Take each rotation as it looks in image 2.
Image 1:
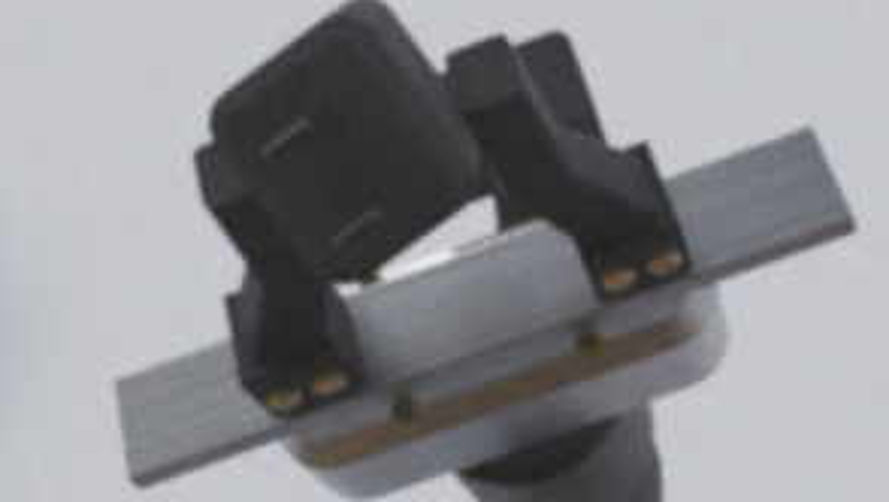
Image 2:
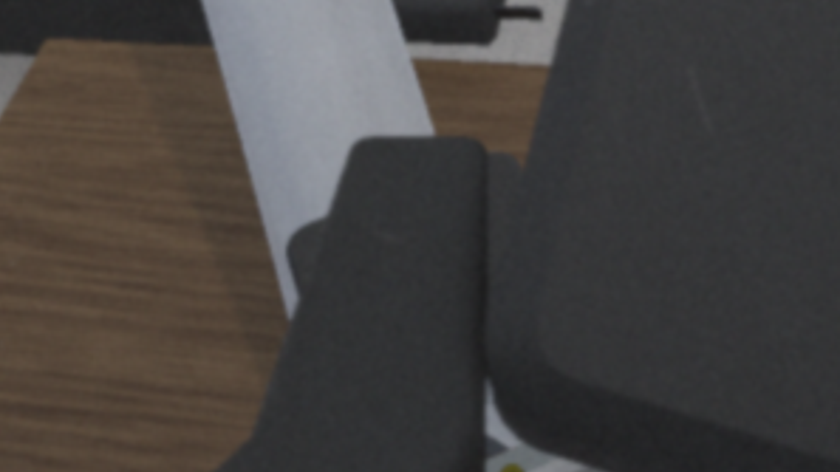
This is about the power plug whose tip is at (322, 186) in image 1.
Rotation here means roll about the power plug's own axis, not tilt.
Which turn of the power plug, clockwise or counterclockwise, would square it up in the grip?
counterclockwise

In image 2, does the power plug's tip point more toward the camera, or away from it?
away
